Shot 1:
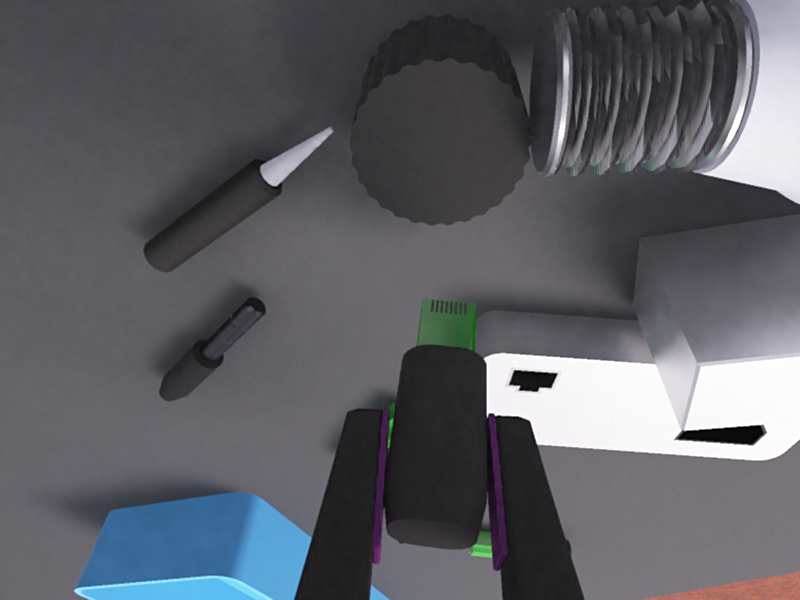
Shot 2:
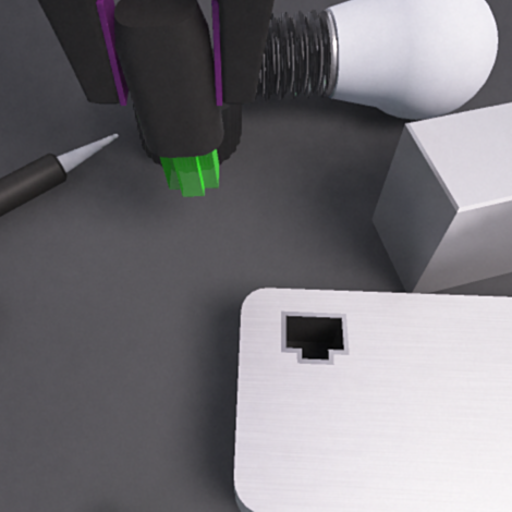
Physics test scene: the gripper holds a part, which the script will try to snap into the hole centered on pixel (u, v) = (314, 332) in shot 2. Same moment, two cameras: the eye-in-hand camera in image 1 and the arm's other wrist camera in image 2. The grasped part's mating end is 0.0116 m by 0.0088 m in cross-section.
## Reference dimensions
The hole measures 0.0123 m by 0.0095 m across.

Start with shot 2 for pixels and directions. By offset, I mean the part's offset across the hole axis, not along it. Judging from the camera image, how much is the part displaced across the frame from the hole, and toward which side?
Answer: 28.3 mm toward the left
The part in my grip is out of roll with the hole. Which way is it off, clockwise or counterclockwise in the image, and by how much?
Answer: Counterclockwise, by 2°.
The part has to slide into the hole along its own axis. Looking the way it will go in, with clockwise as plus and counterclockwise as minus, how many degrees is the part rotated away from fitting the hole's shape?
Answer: -2°
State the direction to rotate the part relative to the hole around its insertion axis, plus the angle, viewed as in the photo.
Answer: clockwise, 2°
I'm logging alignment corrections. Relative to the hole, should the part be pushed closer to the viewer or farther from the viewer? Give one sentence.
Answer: It should be pushed closer to the viewer.
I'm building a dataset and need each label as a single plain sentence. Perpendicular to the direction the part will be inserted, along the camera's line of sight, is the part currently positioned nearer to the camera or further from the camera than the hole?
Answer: It is positioned further from the camera.
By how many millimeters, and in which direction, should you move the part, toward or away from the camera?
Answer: 33.8 mm toward the camera
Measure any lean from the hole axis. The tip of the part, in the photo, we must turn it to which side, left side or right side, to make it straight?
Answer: left
